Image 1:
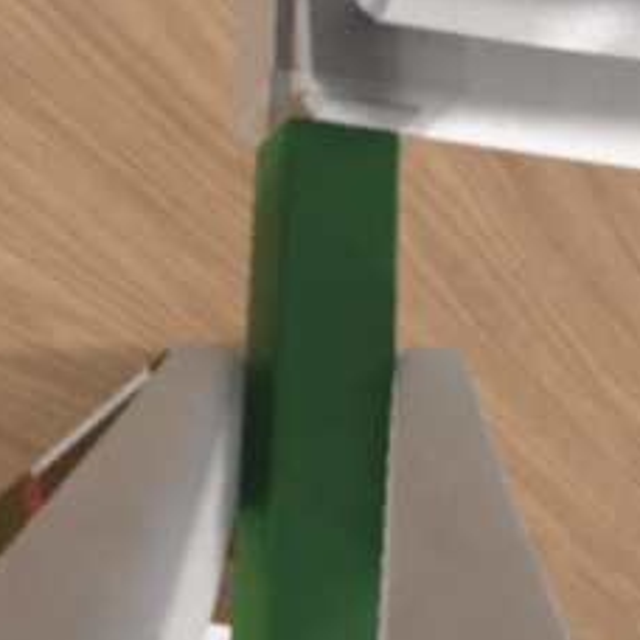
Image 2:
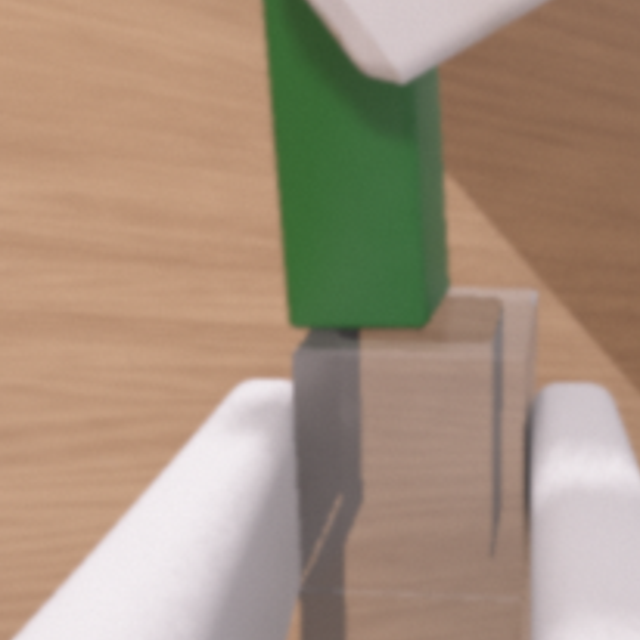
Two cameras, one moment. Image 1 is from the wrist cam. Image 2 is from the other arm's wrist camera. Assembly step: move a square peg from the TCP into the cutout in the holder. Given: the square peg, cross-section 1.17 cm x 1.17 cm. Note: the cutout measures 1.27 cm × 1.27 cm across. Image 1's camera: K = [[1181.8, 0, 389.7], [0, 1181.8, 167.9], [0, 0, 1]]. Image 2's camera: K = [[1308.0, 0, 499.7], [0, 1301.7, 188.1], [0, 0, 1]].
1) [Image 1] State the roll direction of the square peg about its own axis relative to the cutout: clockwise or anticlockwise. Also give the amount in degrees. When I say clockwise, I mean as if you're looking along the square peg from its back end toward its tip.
clockwise, 3°
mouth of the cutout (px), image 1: (343, 120)
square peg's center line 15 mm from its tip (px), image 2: (360, 135)
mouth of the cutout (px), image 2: (423, 316)

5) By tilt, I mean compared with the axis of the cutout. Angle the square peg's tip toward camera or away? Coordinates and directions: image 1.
away

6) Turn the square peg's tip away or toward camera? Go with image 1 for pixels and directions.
away
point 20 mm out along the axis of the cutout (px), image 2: (421, 81)
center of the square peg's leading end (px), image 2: (372, 309)
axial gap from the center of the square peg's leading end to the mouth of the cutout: 0.4 mm
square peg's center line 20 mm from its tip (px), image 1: (319, 339)

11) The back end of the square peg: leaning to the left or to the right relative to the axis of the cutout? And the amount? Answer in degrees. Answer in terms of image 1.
left, 1°
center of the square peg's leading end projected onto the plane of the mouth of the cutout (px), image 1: (326, 135)
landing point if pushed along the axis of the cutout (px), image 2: (372, 313)
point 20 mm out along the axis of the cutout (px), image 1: (339, 325)

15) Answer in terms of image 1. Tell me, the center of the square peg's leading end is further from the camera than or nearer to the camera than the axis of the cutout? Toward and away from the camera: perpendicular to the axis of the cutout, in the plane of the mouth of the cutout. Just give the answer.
further

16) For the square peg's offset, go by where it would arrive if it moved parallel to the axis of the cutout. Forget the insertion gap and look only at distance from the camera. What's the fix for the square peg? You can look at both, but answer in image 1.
Move it toward the camera.
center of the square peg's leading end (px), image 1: (326, 139)
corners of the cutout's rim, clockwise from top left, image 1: (296, 88), (428, 105), (384, 148), (264, 134)
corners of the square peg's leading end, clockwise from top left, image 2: (327, 290), (447, 290), (422, 329), (291, 329)

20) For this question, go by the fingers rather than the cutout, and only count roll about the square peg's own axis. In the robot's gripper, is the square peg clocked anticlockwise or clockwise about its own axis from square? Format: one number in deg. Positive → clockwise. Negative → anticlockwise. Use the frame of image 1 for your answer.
24
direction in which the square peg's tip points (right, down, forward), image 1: [0.02, -0.96, 0.28]
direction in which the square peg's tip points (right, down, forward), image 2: [0.04, 0.98, 0.21]

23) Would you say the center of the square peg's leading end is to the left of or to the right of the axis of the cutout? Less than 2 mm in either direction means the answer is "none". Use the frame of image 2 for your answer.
left

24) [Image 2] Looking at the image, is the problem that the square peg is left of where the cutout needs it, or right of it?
It's left of it.
